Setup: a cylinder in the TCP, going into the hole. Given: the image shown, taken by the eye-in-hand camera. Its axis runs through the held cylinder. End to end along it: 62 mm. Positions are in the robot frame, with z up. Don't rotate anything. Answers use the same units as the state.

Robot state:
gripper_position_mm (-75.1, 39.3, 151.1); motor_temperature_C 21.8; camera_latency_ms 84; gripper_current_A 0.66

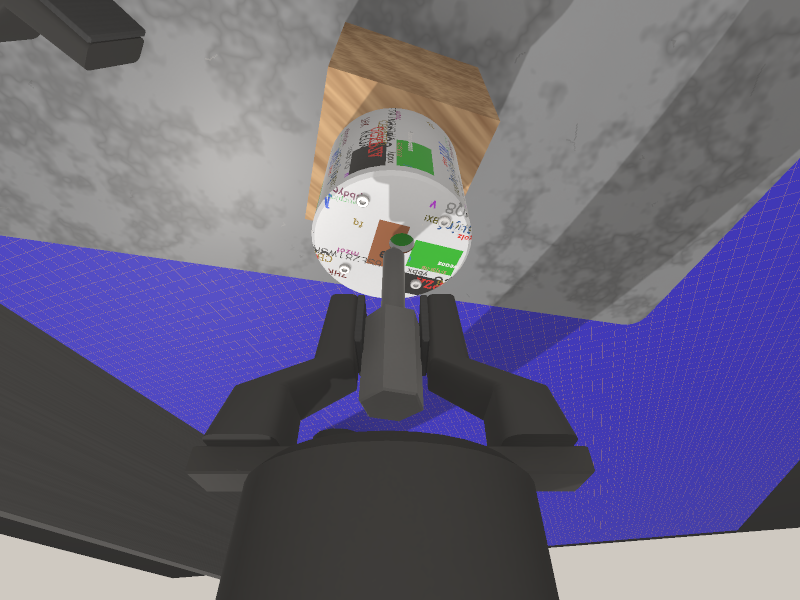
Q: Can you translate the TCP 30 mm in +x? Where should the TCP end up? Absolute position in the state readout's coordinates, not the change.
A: (-45.1, 39.3, 151.1)
